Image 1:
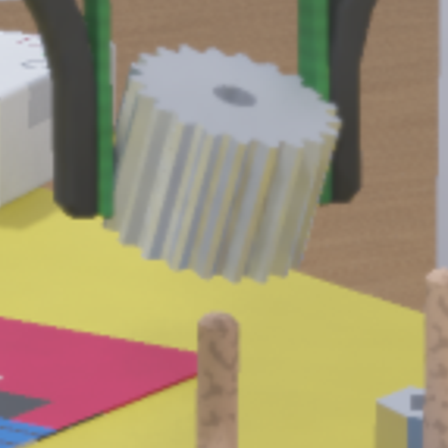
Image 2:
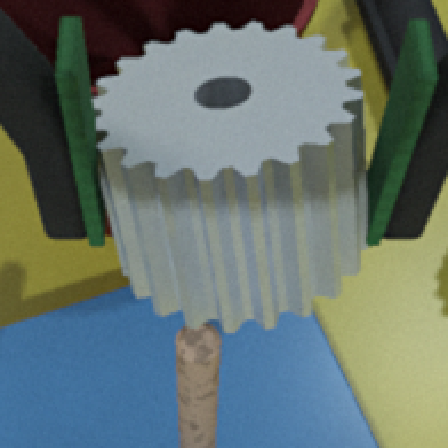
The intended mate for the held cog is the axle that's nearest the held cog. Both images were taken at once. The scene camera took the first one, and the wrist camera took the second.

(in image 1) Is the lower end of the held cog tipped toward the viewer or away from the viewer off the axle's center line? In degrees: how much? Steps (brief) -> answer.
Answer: If it were straight, the held cog would be seen about 77° from end-on
It's seen about 65° from end-on
Its upper end leans 77 - 65 = 12° toward the viewer, so its lower end points away from the viewer
Answer: away, 12°

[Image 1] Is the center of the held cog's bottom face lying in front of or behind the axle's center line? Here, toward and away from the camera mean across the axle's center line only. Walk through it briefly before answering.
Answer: Image 1: lower end at (198, 229), axle at (218, 315)
Image 2: lower end at (243, 240), axle at (198, 338)
Let g be the gap along the axis, d the offset away from image 1's camera, and s the offset to the right in image 1
s ≈ -2.8 mm
In image 1 it looks 11.3 mm out along the axis: 0.97 g + 0.25 d = 11.3
In image 2 it looks 11.2 mm out along the axis: 0.44 g - 0.84 d + 0.31 s = 11.2
Solving: g = 13.5 mm, d = -7.3 mm
Answer: in front

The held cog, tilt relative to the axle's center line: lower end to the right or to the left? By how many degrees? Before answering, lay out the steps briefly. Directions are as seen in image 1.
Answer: Lower end at (198, 229)
20 mm back along its center line: (234, 97)
If it were straight, that would be at (200, 83)
The difference has a component of 34.6 px to the right
At about 7.54 px/mm, that's 34.6 / 7.54 = 4.6 mm
Its upper end leans asin(4.6 / 20) = 13° that way, so its lower end points to the left
Answer: left, 13°
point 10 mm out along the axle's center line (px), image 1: (219, 243)
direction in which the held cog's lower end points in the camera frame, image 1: [-0.20, 0.92, 0.34]
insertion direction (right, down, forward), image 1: [0.00, 1.00, 0.10]
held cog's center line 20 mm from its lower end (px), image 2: (223, 94)
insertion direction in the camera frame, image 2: [0.00, 0.53, 0.85]
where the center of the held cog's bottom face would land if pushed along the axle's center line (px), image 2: (239, 296)
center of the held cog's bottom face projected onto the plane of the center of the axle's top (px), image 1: (197, 328)

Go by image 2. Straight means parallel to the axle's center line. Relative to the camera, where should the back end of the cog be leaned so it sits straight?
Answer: Toward the camera

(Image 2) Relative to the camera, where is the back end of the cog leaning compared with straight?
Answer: Away from the camera
